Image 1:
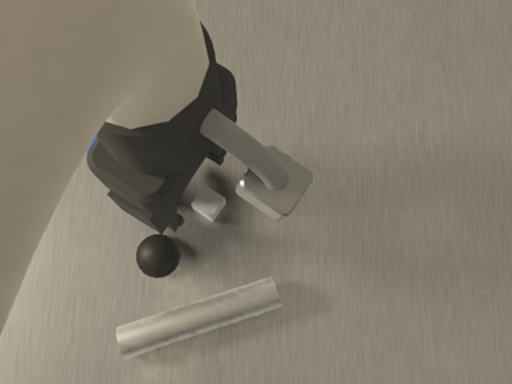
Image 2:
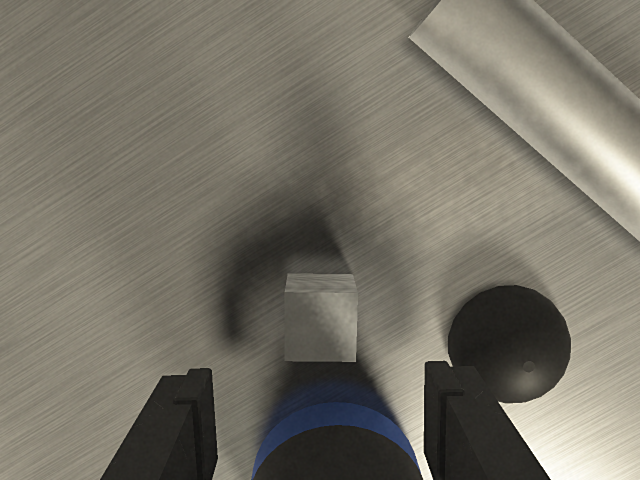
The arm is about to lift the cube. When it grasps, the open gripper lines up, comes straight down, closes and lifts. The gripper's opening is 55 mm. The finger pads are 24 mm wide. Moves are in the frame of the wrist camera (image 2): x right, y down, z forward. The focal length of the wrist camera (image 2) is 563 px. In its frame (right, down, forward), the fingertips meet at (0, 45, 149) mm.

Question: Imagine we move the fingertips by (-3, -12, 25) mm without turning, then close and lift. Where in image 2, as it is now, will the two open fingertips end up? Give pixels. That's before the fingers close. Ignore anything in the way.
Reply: (220, 350) and (399, 344)

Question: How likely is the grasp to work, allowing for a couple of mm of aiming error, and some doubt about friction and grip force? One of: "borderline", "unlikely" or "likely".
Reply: likely
